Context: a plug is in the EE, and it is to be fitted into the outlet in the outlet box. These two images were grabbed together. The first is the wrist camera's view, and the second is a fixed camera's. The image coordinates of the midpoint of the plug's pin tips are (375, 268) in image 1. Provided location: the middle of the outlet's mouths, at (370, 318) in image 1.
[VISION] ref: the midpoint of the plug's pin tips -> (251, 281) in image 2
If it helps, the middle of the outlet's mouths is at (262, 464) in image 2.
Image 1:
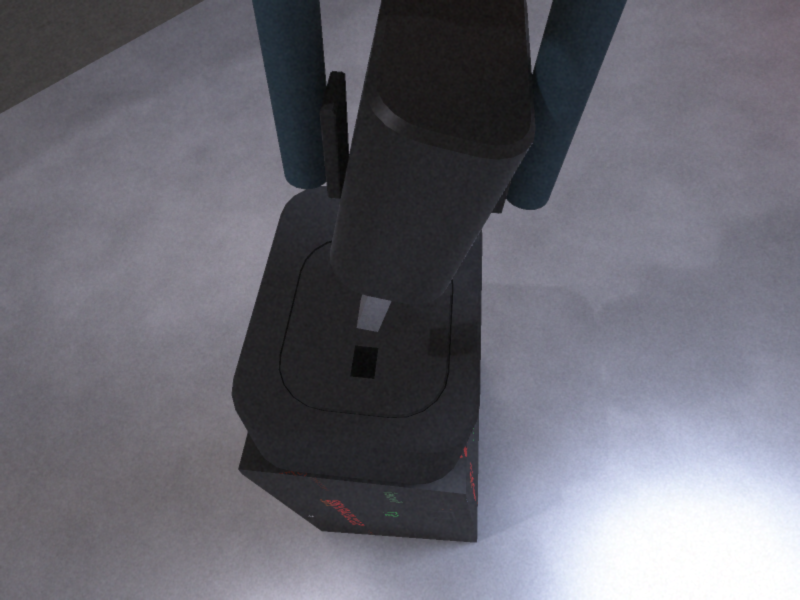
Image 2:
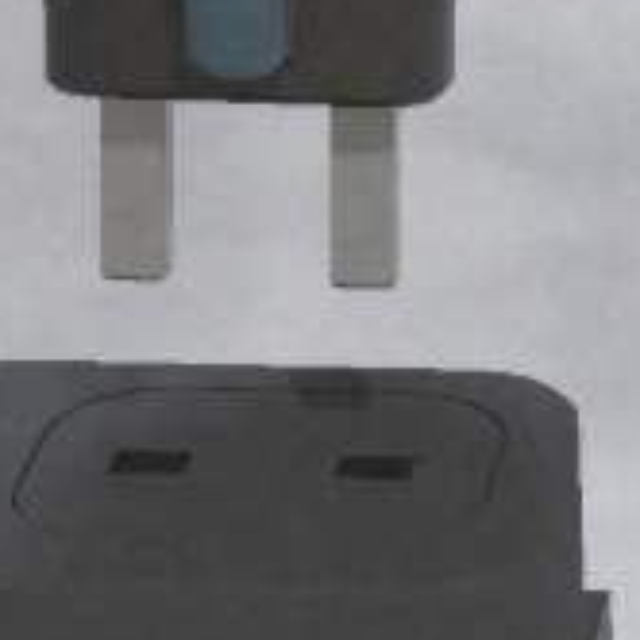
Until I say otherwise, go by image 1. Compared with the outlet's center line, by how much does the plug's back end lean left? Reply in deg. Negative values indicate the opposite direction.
-11
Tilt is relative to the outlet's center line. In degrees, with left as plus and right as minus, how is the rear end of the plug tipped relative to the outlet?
-11°
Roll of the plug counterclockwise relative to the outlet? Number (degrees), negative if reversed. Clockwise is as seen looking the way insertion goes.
1
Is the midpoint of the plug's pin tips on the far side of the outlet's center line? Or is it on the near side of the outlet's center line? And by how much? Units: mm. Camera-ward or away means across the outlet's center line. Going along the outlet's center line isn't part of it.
0 mm
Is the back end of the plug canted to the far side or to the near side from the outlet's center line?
Near side
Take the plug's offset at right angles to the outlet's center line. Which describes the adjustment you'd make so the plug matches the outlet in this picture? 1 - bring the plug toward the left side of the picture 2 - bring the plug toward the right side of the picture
1
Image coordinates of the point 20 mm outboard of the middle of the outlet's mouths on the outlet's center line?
(370, 266)
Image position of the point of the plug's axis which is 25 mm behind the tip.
(405, 182)
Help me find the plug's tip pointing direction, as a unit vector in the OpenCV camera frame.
[-0.23, 0.50, 0.84]
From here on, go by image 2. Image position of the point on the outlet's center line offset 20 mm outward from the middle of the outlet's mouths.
(251, 275)
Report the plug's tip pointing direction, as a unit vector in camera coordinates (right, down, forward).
[-0.03, 0.98, 0.22]
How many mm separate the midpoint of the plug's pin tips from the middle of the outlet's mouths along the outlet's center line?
19 mm
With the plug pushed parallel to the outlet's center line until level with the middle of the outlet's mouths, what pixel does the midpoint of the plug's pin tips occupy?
(261, 460)
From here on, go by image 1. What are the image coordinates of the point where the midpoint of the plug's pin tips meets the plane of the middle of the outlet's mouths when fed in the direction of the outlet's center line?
(375, 317)
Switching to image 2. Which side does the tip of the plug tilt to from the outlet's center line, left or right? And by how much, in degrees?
Left, 3°
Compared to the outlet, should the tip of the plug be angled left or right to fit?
Right.
